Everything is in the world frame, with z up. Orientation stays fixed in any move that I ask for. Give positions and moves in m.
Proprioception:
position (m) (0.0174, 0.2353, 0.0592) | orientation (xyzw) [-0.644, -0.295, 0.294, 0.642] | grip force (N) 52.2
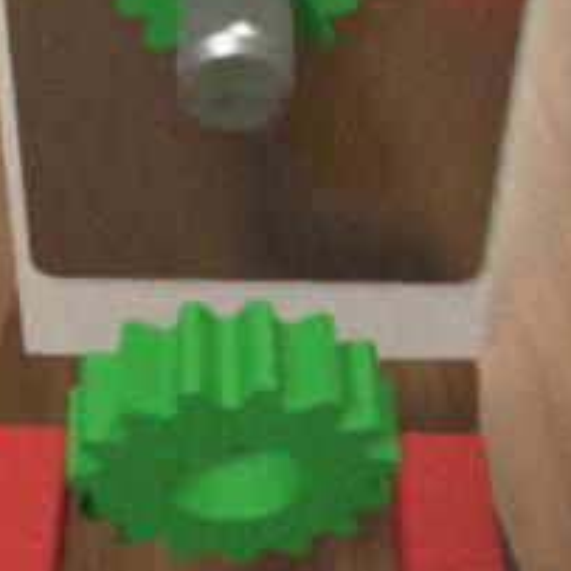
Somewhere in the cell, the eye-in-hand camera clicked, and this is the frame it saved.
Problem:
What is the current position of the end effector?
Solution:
(0.0174, 0.2353, 0.0592)
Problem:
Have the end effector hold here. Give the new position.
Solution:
(0.0174, 0.2353, 0.0592)
